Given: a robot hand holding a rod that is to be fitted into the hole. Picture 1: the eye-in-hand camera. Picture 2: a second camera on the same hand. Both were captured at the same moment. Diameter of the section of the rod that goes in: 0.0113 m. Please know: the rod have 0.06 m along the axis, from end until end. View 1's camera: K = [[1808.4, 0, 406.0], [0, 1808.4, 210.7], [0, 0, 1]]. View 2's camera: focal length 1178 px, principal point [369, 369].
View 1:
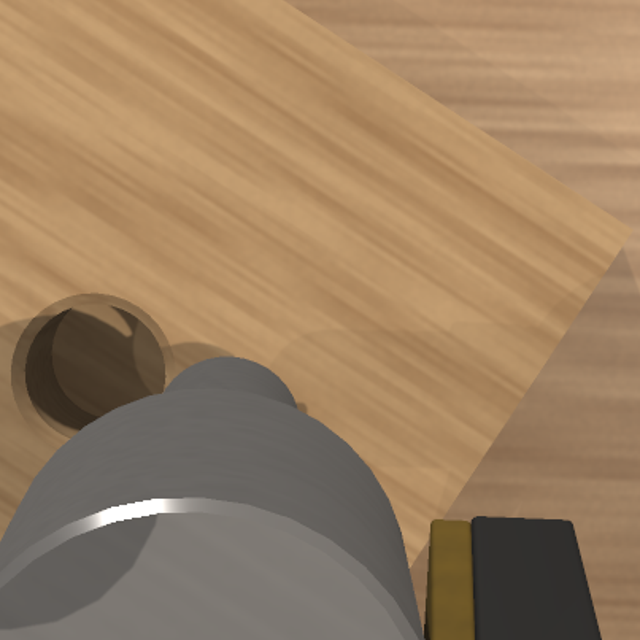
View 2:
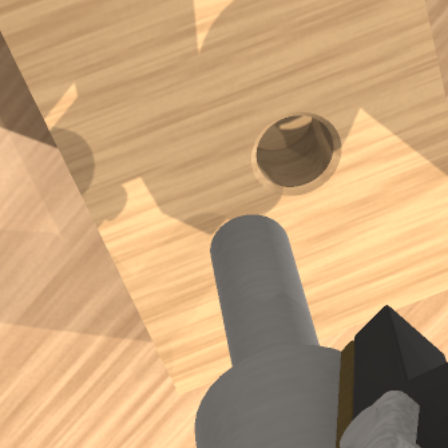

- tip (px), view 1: [227, 428]
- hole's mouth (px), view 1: [93, 375]
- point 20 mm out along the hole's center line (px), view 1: [47, 414]
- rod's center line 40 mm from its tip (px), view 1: [204, 601]
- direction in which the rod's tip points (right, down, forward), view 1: [-0.07, -0.12, 0.99]
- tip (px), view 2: [250, 248]
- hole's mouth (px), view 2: [296, 155]
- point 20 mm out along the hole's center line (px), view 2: [334, 225]
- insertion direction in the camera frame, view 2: [-0.30, -0.61, 0.74]
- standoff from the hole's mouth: 11 mm
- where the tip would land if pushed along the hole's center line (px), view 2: [233, 207]
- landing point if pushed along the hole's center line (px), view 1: [239, 405]

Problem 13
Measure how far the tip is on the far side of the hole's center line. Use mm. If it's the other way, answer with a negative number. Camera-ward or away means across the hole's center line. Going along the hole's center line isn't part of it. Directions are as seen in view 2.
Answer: 4

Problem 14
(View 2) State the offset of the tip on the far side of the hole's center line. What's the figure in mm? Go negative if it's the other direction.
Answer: 4

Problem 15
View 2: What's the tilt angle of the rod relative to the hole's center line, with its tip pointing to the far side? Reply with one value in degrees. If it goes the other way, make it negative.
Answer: 2

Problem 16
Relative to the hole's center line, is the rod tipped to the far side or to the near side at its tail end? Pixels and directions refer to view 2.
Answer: near side

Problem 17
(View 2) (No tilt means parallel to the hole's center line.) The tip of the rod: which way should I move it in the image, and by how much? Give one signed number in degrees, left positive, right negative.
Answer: 5°

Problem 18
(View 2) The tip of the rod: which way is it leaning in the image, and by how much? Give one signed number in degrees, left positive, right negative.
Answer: -5°
